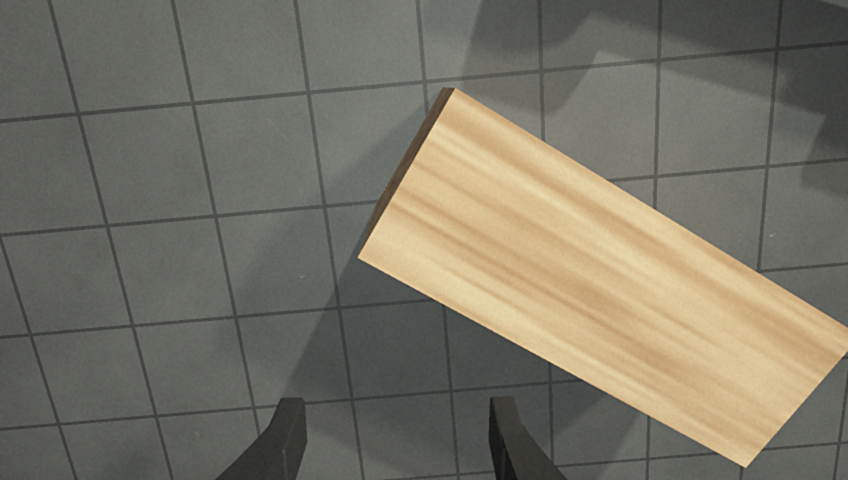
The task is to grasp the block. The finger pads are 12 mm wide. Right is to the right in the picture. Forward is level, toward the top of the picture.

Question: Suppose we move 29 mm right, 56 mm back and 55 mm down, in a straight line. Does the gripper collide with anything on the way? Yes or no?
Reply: No

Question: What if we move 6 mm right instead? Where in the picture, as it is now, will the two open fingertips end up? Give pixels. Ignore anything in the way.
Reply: (326, 420) and (508, 419)

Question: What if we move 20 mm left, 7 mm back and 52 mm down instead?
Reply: (282, 353) and (419, 353)

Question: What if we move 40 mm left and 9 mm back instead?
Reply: (167, 448) and (348, 447)

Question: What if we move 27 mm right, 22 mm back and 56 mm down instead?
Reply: (408, 383) and (538, 382)

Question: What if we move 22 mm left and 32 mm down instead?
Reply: (260, 364) and (412, 363)

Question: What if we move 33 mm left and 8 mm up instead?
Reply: (174, 439) and (368, 437)
